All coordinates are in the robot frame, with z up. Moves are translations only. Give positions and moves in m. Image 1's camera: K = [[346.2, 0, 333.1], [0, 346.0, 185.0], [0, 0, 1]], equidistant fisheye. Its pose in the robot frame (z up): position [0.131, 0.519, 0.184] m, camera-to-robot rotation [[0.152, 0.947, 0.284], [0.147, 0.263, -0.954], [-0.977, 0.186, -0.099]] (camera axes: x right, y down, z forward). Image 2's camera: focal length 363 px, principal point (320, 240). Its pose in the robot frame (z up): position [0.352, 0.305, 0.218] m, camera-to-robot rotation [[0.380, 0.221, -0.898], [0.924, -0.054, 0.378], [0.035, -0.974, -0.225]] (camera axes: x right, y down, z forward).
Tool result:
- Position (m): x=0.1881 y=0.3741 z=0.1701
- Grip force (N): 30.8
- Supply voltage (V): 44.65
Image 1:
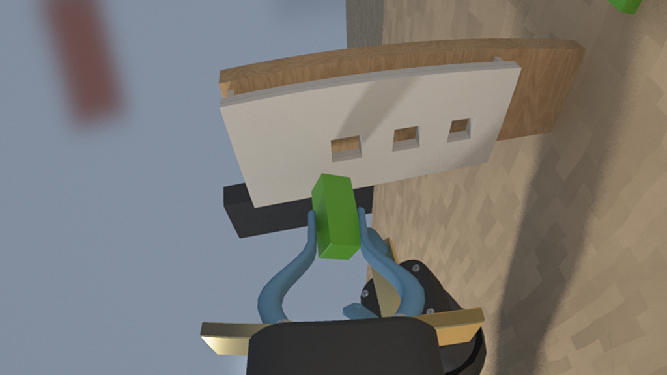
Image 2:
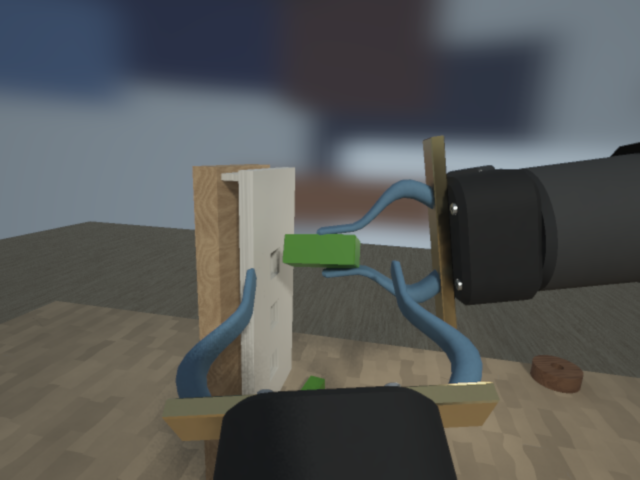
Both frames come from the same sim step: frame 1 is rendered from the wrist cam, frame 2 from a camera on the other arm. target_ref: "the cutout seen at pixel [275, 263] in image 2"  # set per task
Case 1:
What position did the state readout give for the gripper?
x=0.1881 y=0.3741 z=0.1701
